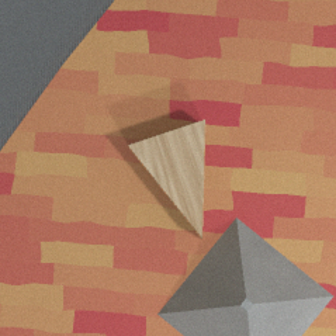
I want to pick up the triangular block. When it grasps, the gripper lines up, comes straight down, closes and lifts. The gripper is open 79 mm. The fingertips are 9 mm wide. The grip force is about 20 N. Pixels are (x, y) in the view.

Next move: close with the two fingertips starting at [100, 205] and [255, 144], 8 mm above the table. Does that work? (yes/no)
yes
